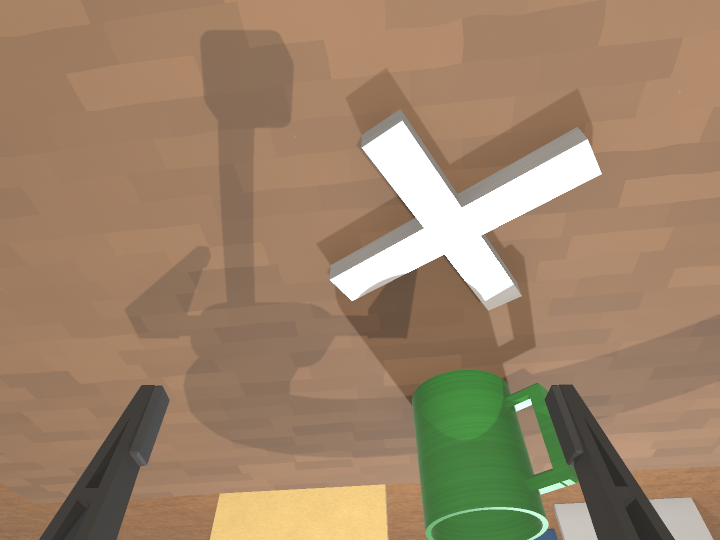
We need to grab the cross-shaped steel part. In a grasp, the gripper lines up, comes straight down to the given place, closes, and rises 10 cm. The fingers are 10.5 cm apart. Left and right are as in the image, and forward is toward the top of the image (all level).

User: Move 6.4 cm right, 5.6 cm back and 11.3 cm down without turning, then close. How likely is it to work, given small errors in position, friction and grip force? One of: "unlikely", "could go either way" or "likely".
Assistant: unlikely

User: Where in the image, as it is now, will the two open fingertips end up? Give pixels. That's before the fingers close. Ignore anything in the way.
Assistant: (379, 270) and (571, 270)
